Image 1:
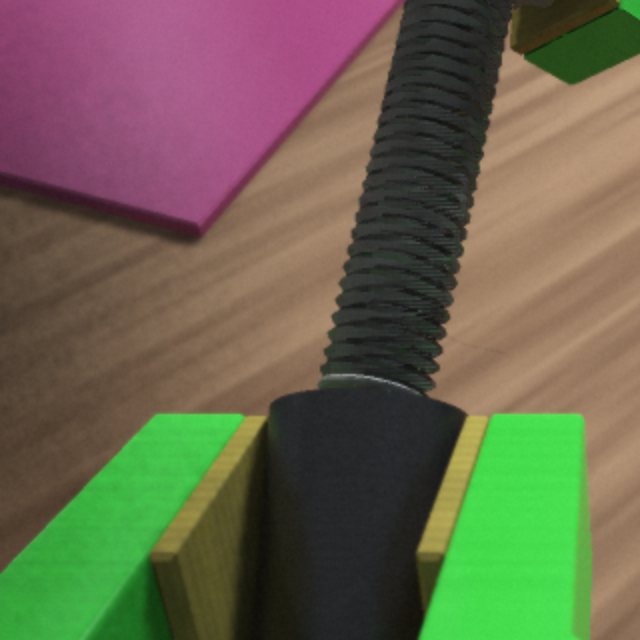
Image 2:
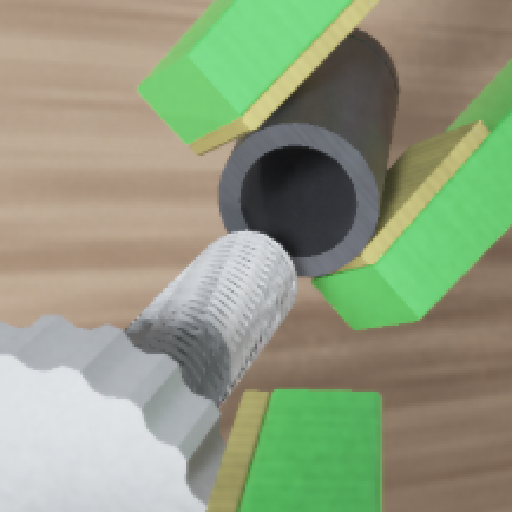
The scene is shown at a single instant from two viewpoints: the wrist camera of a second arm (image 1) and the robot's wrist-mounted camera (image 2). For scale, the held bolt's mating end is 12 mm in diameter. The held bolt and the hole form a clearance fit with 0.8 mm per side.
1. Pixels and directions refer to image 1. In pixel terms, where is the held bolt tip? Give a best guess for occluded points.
(373, 400)
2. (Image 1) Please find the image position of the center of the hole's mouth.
(372, 416)
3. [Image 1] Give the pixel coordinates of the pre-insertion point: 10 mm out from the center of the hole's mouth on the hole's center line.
(378, 317)
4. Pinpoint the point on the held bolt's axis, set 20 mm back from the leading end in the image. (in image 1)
(412, 224)
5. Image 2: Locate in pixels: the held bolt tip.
(249, 279)
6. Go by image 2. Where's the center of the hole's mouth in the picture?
(298, 202)
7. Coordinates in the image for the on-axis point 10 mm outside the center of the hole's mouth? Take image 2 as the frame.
(288, 234)
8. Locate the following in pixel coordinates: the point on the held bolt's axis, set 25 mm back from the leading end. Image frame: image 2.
(187, 352)
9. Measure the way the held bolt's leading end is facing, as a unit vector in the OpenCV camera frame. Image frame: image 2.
[0.16, -0.41, 0.90]
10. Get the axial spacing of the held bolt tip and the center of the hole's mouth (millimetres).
4.3
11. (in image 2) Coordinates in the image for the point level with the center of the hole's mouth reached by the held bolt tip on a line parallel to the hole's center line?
(254, 265)
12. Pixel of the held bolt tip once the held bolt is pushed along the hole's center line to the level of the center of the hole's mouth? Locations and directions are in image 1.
(371, 440)
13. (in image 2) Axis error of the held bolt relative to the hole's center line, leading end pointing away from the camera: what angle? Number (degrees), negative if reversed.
3
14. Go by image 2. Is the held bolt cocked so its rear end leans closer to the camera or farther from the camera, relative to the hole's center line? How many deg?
3° closer
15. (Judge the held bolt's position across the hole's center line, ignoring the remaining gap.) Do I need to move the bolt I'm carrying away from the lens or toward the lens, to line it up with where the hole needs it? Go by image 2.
I need to move it toward the lens.
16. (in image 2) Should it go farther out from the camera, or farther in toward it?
Farther in toward the camera, 9.3 mm.
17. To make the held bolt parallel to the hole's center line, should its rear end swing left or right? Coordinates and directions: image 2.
Right
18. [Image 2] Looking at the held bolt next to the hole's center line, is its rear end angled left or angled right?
Left
